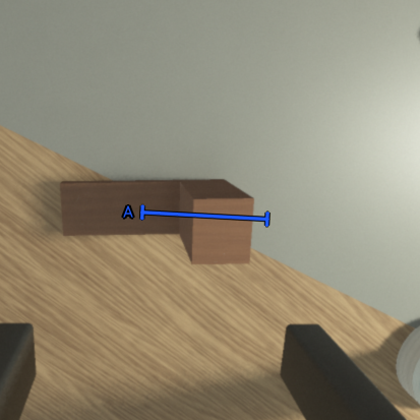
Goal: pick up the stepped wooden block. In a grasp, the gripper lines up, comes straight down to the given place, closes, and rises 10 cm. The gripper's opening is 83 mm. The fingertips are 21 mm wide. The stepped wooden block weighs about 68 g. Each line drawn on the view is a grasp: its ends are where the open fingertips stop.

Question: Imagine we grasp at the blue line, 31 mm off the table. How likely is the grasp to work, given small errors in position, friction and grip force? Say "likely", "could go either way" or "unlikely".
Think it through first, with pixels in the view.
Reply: Open fingertips: (142, 212) and (267, 219)
Way in: clear.
The fingers overlap it by 32 mm from their tips.
Width at the pads: 34 mm
Once gripped, the pads press on it head-on.
Weight: about 68 g
Center of mass: (184, 214), 16 mm horizontally from the middle of where it's gripped
The pads can hold that.
Answer: likely
